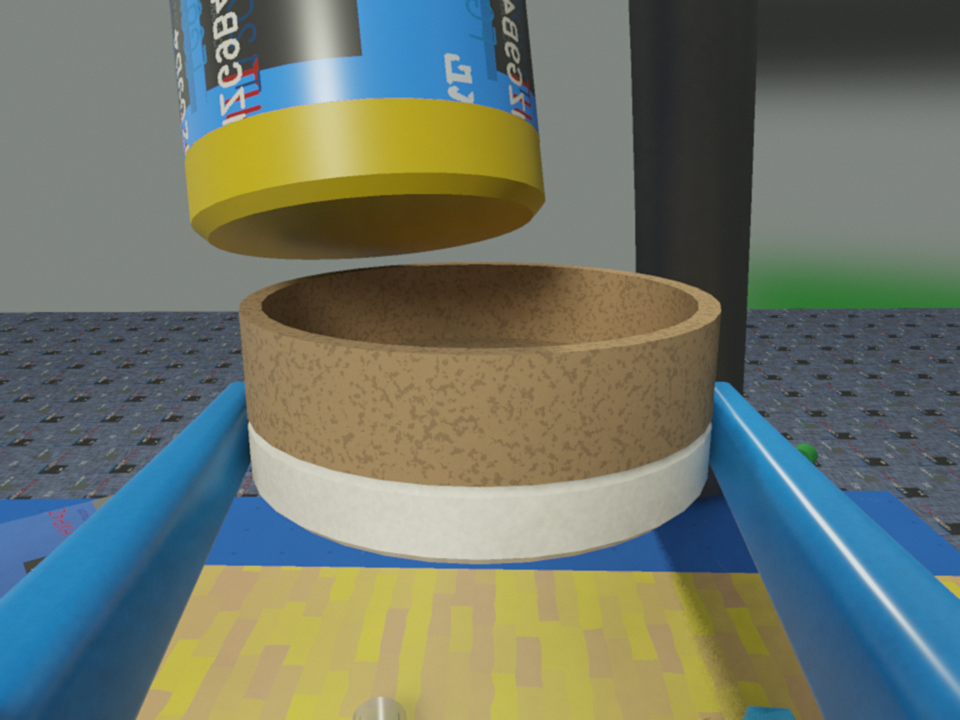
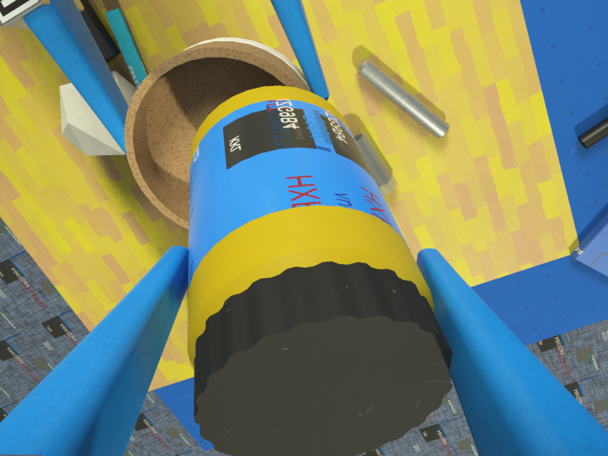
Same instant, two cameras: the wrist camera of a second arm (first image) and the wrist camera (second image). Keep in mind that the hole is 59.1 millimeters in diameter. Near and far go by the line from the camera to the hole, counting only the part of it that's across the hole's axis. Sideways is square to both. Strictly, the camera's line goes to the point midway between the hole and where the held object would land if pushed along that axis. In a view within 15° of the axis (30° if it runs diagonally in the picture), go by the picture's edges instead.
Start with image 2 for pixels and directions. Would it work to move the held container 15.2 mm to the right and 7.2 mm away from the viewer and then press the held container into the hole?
No. That move goes the wrong way. Tilt the held container's rear end 16° to the left and 6° toward the viewer, pivoting on its leading end. Shift the held container 15.2 mm to the left and 7.2 mm away from the viewer. Then guide it straight in.
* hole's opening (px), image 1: [479, 295]
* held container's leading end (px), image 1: [375, 232]
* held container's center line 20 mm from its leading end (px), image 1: [361, 96]
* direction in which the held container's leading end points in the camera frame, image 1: [0.10, 1.00, -0.01]
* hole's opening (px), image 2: [223, 152]
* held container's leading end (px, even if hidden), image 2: [273, 160]
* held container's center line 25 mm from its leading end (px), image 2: [284, 209]
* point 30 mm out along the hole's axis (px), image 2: [203, 189]
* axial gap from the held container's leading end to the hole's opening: 7.9 mm
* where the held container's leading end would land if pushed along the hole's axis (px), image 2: [275, 152]
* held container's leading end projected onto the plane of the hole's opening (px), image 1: [376, 286]
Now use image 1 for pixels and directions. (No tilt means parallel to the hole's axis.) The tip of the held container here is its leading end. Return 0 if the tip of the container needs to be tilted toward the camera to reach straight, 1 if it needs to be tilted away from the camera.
1
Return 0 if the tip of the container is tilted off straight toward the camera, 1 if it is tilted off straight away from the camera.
0
